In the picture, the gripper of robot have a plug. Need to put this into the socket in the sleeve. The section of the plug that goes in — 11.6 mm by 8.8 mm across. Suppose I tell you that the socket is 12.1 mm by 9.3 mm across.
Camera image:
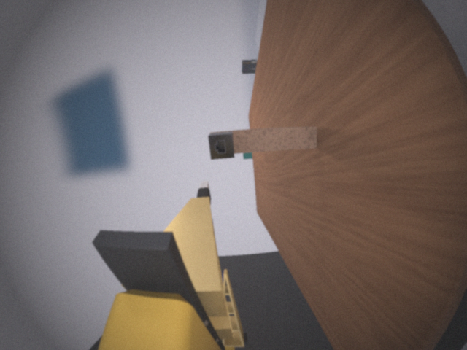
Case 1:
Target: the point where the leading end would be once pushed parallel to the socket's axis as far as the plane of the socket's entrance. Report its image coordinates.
x=206, y=183
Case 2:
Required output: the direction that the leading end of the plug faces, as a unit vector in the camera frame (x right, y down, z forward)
[-0.05, -0.52, 0.85]
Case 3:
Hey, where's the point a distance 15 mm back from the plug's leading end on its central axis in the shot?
x=204, y=194
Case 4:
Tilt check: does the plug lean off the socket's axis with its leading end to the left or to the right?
left
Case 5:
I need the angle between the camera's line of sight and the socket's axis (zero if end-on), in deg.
13°
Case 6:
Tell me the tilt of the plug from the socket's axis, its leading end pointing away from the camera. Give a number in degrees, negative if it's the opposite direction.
-9
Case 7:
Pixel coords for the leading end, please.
x=205, y=185
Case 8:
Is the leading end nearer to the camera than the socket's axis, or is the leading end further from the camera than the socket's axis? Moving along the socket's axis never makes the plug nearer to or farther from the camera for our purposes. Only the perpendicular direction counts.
further
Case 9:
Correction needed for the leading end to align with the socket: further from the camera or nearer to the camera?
nearer
